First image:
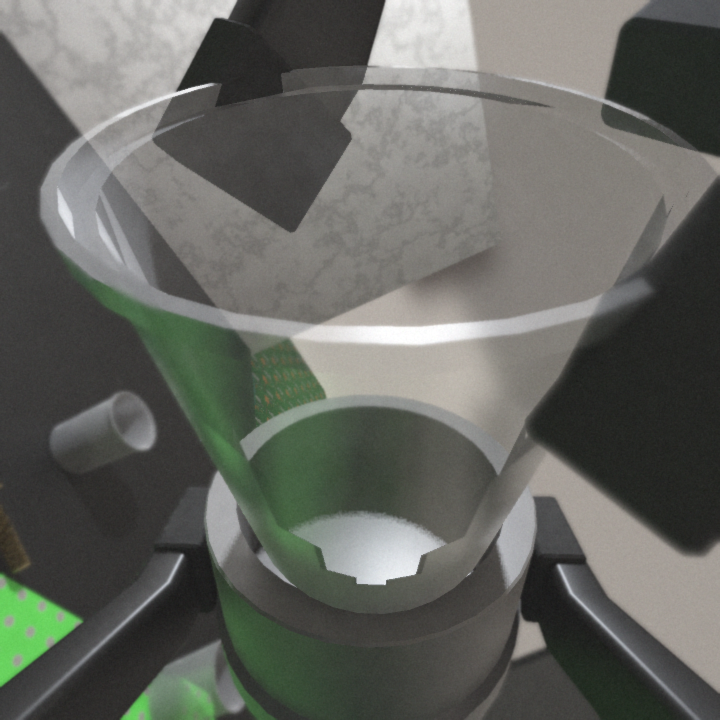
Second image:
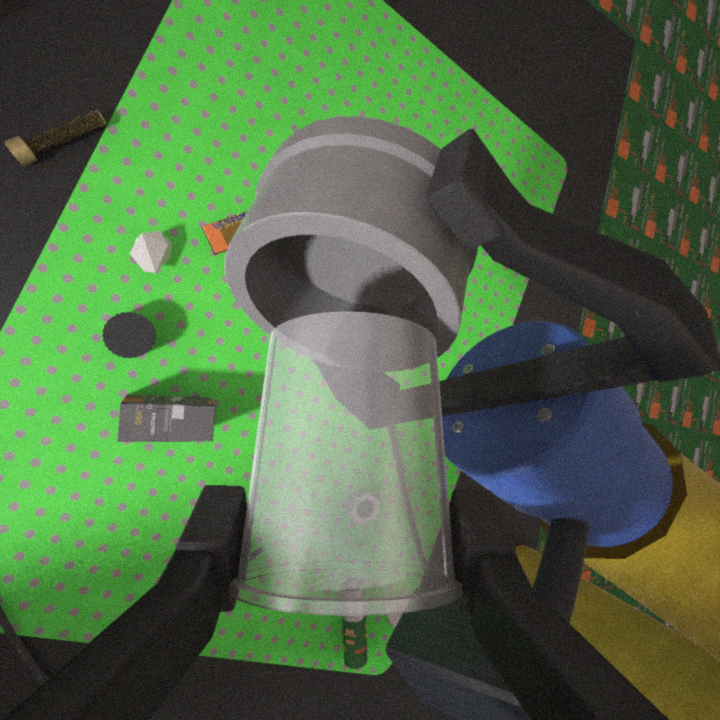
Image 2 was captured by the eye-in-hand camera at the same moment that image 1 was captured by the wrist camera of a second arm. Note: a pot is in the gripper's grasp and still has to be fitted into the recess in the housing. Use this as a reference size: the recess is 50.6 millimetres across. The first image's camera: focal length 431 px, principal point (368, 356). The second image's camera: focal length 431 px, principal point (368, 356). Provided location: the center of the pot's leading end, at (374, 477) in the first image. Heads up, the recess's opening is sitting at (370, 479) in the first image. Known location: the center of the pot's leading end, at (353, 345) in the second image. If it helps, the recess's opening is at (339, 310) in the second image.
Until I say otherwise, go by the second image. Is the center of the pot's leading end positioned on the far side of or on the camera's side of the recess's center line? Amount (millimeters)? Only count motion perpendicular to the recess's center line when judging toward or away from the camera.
Far side, 3 mm
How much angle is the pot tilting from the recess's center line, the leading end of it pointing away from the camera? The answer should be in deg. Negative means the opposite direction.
-10
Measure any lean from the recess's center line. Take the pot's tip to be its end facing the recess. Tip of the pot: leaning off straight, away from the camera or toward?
Toward
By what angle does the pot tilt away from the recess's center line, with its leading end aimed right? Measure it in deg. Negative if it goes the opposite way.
-15
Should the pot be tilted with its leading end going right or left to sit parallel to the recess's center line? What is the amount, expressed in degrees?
Right, 15°
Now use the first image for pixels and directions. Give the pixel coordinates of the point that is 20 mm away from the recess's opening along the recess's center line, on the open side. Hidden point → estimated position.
(372, 391)
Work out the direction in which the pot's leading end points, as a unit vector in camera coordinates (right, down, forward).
[0.00, 0.70, 0.71]
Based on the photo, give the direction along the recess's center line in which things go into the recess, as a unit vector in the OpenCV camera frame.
[-0.01, 0.89, 0.46]
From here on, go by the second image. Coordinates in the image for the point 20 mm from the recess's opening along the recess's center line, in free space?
(317, 376)
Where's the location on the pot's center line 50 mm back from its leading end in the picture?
(347, 558)
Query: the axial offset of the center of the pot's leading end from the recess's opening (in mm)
7 mm
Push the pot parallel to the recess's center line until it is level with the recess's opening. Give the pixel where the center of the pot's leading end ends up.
(359, 324)
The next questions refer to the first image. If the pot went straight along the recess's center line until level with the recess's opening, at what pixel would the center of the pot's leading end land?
(373, 505)
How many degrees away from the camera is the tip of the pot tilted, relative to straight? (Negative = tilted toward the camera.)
18°
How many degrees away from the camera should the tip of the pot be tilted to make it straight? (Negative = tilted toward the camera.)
-18°
